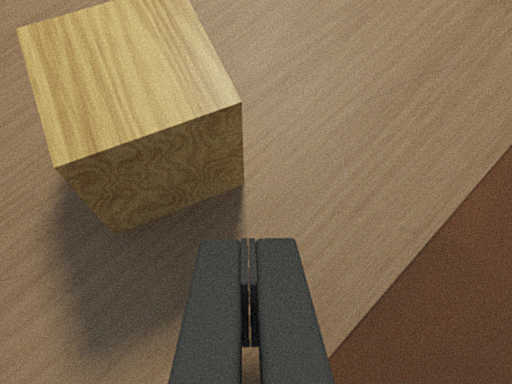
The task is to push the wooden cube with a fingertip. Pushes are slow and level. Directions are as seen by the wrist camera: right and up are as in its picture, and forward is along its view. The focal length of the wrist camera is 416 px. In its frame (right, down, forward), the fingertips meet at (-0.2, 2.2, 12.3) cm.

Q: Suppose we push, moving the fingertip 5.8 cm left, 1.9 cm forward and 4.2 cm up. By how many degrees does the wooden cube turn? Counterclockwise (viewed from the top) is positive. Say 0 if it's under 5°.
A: -39

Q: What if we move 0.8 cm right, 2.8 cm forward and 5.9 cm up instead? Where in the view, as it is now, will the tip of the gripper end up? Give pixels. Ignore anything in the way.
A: (272, 89)

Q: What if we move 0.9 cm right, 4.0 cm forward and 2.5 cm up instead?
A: (274, 183)
